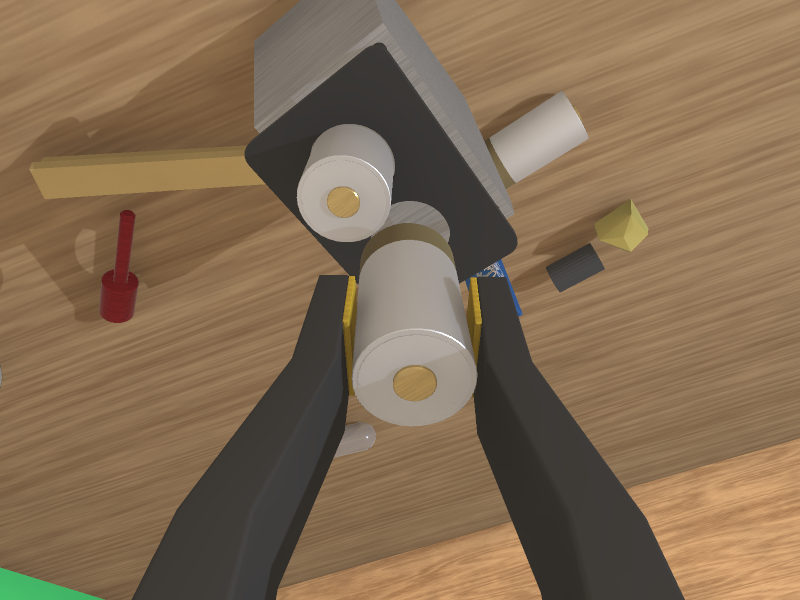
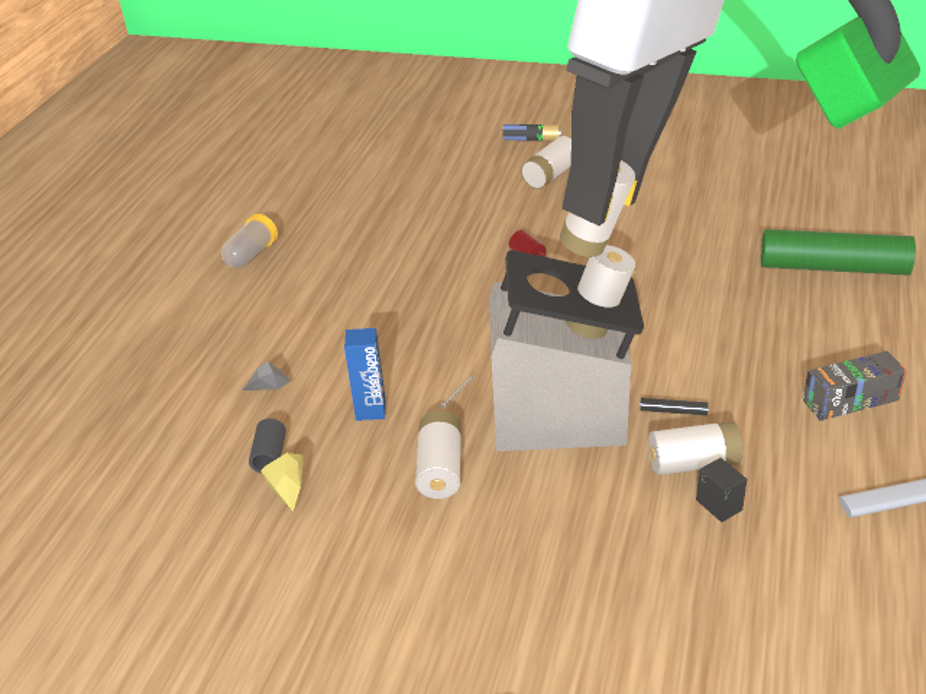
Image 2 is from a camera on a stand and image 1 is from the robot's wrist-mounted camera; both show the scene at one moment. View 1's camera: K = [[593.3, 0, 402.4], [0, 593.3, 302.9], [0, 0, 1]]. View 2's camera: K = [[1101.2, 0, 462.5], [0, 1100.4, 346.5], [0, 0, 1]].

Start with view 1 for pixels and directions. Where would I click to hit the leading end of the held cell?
[407, 265]
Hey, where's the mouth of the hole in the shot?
[410, 238]
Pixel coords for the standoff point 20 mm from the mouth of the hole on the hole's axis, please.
[409, 269]
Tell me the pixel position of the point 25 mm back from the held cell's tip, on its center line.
[410, 314]
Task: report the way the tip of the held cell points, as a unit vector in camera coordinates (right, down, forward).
[-0.03, -0.53, 0.85]
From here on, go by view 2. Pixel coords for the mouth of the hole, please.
[549, 282]
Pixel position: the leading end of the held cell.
[581, 242]
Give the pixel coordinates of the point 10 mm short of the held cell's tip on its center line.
[587, 228]
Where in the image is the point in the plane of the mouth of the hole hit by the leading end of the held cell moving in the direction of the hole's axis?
[563, 290]
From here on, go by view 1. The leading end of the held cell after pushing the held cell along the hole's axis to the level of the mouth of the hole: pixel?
[408, 212]
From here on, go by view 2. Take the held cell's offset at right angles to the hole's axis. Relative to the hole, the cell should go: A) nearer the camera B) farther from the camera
B
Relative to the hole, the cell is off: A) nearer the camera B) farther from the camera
A
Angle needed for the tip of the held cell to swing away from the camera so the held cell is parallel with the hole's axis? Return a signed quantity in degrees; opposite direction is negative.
-3.1
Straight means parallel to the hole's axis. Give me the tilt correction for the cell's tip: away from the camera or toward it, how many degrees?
Toward the camera, 3.1°
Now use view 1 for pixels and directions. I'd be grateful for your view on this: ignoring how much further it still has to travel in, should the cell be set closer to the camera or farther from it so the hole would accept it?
farther
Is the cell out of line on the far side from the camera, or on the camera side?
On the camera side, 9.5 mm.
